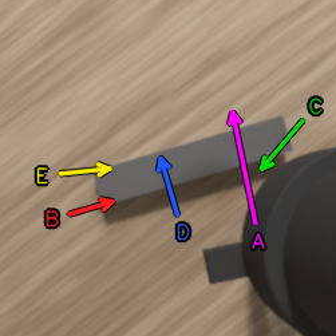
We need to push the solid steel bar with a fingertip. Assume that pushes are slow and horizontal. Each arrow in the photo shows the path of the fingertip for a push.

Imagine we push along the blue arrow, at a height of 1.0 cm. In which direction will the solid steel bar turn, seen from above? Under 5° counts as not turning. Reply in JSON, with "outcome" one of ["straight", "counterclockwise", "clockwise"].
{"outcome": "clockwise"}
